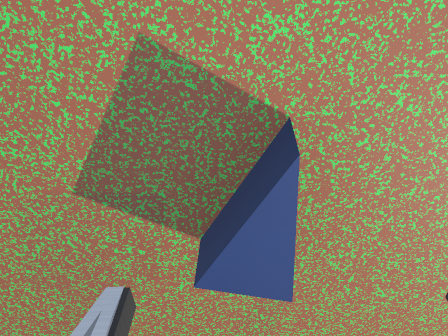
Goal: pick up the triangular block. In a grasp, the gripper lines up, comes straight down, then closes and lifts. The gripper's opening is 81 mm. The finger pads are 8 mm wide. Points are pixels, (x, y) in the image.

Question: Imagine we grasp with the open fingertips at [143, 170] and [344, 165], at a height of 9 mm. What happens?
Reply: It's held firmly, and lifts cleanly.
